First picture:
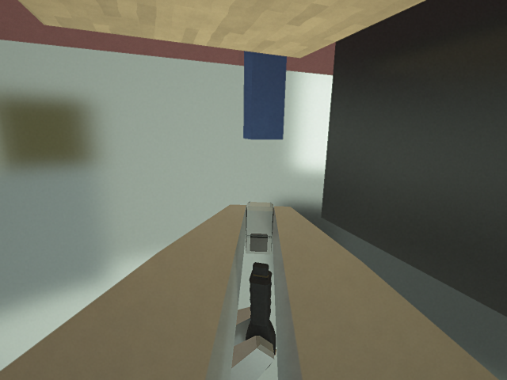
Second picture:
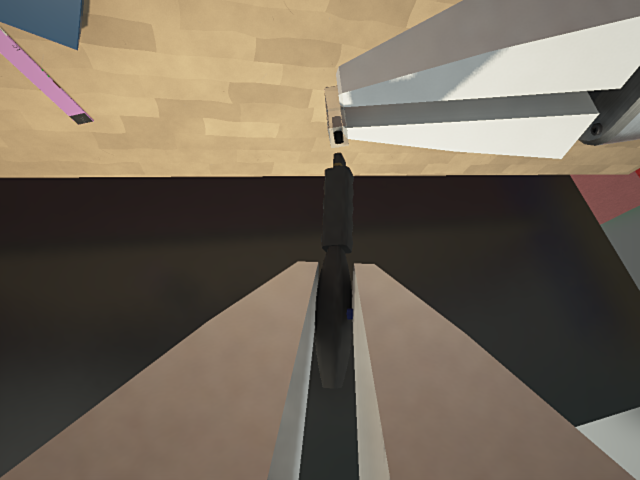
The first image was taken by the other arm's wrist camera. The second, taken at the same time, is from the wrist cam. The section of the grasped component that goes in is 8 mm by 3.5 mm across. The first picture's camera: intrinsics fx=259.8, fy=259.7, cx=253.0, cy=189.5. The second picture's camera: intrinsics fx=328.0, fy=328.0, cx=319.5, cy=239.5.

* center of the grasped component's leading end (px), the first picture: [260, 265]
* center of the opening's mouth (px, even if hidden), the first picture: [258, 249]
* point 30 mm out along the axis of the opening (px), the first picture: [256, 298]
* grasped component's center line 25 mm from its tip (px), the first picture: [260, 300]
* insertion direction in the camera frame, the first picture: [0.02, -0.94, -0.35]
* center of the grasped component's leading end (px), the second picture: [339, 158]
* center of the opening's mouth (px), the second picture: [338, 137]
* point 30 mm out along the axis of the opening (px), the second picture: [344, 199]
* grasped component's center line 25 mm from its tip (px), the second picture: [338, 213]
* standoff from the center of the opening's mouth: 0.9 cm
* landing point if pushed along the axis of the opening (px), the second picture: [337, 139]
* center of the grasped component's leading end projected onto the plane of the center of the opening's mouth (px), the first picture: [261, 249]
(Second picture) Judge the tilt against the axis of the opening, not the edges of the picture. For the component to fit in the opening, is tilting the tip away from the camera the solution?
Yes
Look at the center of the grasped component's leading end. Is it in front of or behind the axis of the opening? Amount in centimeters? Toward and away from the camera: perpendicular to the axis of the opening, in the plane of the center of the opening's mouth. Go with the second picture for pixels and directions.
behind, 0.1 cm
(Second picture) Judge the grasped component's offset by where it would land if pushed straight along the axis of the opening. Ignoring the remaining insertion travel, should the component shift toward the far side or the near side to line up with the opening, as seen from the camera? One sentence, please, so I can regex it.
It should shift toward the near side.
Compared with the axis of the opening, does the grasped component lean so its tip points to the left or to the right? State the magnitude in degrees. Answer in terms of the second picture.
right, 6°
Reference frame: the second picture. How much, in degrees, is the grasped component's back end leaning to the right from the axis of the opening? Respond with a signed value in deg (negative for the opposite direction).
-6
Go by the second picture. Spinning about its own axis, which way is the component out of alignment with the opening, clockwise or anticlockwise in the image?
It's out anticlockwise.
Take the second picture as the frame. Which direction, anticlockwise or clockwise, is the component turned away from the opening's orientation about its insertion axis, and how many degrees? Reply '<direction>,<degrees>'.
anticlockwise,11
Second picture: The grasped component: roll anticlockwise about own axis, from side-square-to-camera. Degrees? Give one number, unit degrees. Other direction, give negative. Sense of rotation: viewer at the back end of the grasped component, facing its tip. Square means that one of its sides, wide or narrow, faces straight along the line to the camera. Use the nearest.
18
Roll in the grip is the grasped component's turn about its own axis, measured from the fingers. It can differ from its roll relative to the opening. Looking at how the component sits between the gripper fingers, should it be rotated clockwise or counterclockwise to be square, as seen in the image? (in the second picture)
Clockwise
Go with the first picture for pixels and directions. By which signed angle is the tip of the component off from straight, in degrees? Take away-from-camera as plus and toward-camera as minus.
-6°
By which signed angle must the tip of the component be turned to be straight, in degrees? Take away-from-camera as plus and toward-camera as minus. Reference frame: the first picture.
+6°
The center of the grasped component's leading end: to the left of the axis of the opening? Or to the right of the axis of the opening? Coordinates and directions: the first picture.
right
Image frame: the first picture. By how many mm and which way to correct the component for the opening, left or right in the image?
1 mm left
